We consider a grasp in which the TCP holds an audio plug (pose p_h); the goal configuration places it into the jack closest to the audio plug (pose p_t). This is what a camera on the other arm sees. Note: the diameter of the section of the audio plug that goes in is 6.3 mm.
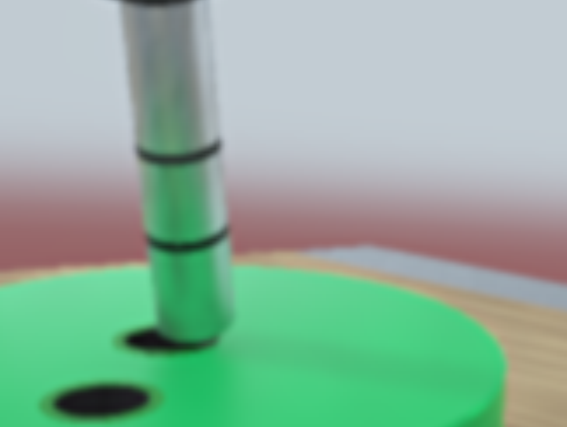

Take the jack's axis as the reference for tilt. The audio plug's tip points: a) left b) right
b

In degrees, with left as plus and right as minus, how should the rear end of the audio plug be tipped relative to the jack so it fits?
-5°

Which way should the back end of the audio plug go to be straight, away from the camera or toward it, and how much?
Away from the camera, 15 degrees.

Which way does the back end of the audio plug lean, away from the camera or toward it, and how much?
Toward the camera, 15 degrees.

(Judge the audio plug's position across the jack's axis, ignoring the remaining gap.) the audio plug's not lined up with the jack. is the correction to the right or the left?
to the left

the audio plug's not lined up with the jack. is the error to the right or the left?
to the right

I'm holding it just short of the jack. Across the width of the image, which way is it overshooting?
To the right.
